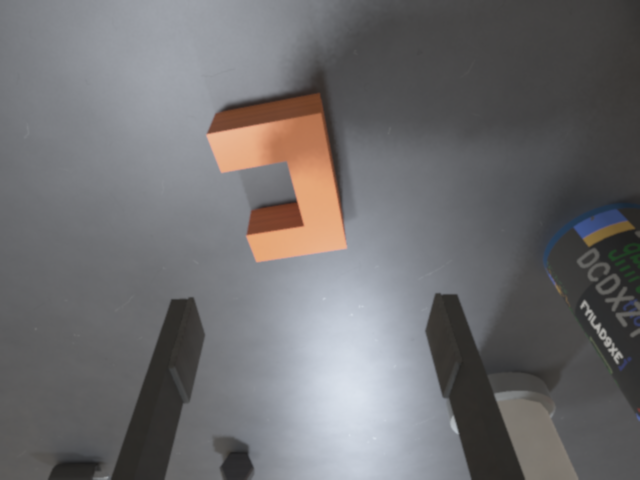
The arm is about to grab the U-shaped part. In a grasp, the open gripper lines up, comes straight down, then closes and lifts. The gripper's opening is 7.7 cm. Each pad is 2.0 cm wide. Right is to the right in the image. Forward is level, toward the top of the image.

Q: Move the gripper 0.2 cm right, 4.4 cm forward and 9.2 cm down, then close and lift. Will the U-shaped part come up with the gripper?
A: No.

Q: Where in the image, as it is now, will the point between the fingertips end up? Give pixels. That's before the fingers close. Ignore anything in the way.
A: (316, 83)

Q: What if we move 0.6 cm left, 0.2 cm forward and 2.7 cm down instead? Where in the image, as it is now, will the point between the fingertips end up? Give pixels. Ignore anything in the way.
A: (298, 256)

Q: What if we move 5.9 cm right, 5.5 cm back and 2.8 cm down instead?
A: (440, 341)

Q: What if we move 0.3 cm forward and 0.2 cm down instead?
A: (315, 305)

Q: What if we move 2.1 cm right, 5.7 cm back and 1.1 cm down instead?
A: (363, 374)
